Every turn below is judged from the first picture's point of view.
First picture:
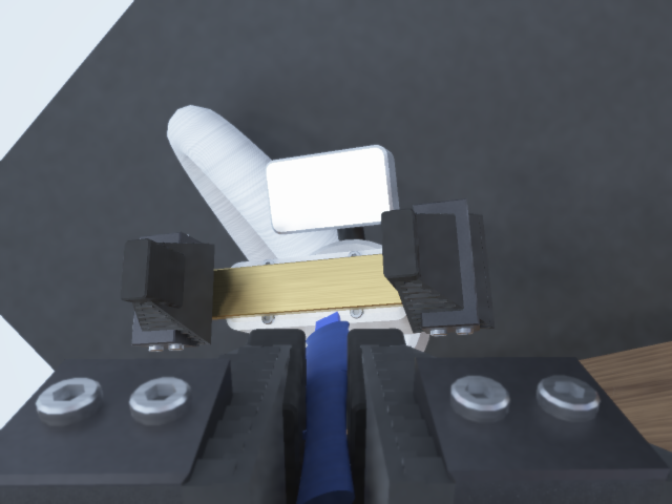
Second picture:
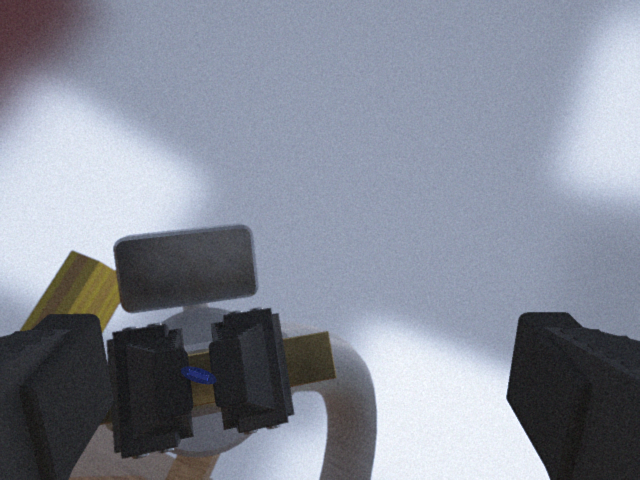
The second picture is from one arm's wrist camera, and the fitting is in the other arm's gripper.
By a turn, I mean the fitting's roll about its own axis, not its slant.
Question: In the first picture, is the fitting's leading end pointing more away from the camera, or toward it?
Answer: Away
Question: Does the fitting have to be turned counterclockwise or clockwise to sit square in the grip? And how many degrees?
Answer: Clockwise, 28°
